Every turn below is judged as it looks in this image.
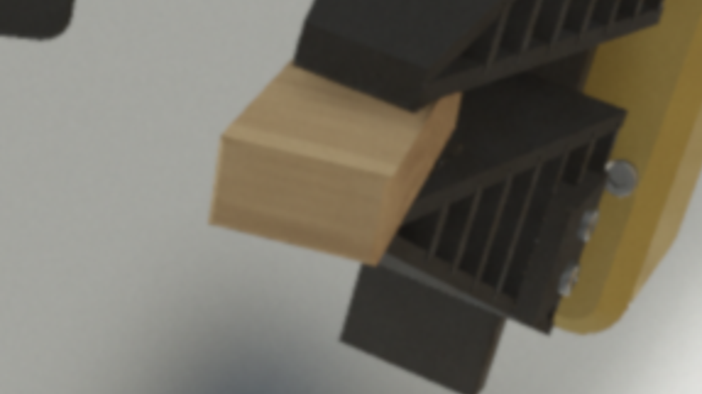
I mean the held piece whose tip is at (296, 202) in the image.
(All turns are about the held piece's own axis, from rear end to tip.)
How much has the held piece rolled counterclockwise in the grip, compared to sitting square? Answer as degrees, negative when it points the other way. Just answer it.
5.3
